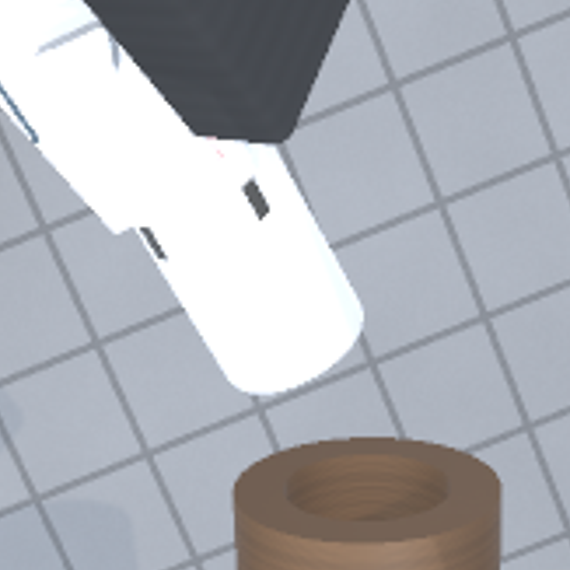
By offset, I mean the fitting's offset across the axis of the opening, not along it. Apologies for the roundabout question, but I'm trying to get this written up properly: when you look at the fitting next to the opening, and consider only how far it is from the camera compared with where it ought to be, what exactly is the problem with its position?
It's too far from the camera

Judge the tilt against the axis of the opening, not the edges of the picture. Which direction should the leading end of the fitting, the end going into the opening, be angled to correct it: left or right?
left

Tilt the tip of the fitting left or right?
Left

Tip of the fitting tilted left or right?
Right

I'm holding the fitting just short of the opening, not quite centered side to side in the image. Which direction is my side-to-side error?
Leftward.

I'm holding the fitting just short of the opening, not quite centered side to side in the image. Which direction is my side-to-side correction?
Rightward.

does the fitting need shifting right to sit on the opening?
yes

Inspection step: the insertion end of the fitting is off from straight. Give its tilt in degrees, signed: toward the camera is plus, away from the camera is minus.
-12°
